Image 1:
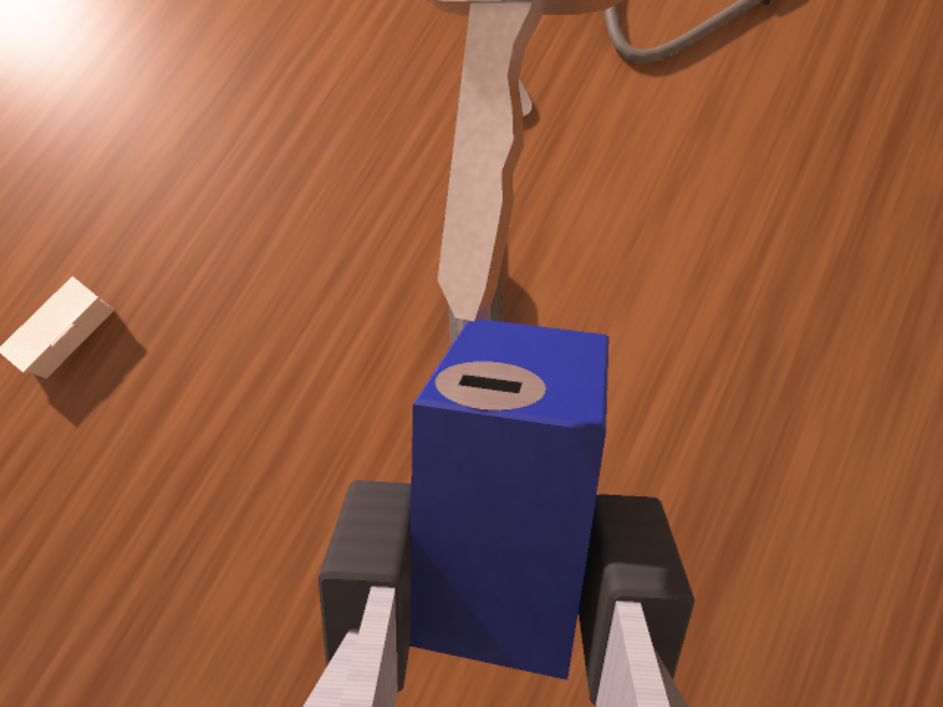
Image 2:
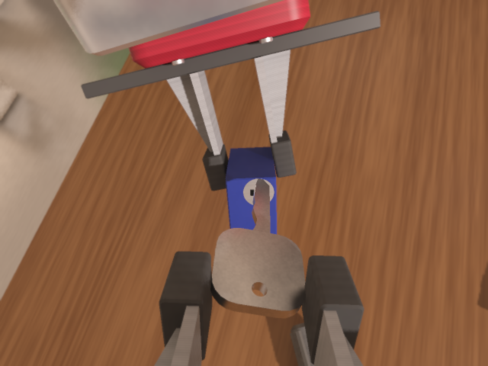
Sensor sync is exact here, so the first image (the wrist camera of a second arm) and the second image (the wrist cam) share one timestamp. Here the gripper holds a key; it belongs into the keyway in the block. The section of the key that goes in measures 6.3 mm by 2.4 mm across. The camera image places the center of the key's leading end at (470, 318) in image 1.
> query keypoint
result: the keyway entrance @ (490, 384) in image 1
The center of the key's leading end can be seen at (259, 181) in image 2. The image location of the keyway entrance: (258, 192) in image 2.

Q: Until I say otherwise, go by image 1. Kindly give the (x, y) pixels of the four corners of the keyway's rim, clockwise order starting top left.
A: (463, 374), (522, 382), (518, 394), (457, 385)
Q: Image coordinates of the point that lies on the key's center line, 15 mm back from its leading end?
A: (493, 145)
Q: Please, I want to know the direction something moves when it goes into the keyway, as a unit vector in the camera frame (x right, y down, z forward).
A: [-0.05, 0.92, 0.39]
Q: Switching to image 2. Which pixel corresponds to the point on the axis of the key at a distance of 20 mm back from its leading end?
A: (259, 221)
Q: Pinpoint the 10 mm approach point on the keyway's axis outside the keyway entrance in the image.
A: (259, 205)
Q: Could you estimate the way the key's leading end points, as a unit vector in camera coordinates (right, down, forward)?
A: [0.05, -0.62, 0.79]
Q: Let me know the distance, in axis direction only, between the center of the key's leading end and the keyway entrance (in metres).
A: 0.011
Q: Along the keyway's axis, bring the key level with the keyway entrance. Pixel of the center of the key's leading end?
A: (259, 168)
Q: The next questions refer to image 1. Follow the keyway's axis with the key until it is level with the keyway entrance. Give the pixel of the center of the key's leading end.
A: (464, 427)
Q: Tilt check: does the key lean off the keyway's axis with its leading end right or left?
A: Left
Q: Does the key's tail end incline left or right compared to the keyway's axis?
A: Right
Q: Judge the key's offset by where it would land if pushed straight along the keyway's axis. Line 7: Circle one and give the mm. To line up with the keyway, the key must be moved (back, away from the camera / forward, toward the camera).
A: Back, away from the camera, 10 mm
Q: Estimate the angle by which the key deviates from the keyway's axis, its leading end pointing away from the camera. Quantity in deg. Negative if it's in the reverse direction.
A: -11
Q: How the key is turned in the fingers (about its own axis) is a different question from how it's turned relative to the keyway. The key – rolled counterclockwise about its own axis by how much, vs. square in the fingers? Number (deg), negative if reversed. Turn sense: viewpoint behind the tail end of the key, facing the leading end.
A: -11
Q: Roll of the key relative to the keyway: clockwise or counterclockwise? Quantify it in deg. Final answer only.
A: 15° clockwise
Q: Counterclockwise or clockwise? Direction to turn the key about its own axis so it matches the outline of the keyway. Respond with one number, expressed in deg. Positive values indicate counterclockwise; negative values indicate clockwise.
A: 15
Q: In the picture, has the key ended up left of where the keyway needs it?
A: Yes
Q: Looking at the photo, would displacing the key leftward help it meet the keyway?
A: No
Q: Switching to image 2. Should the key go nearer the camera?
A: No
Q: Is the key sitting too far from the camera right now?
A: No
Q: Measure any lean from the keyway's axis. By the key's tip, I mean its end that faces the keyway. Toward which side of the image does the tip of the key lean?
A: Right
